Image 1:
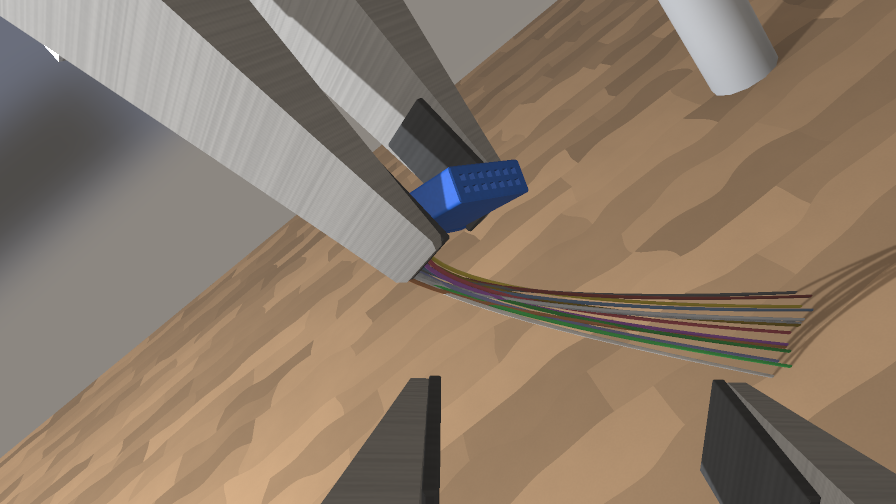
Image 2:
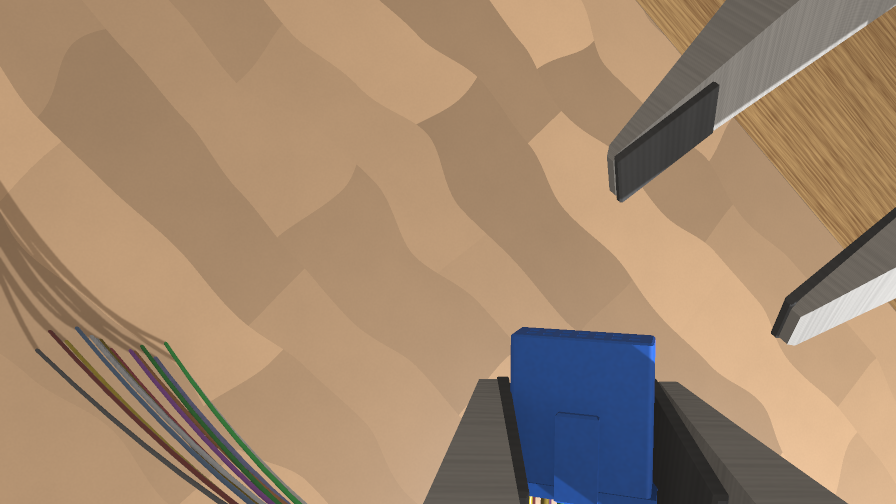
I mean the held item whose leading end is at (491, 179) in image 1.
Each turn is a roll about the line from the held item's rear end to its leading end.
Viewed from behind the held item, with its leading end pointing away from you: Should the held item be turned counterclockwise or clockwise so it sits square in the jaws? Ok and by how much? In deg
19° clockwise

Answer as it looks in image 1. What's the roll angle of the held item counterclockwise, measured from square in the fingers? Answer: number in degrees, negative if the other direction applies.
-19

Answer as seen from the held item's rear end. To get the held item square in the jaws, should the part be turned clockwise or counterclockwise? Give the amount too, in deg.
19° clockwise

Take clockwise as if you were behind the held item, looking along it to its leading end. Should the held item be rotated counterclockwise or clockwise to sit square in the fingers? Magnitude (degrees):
19° clockwise
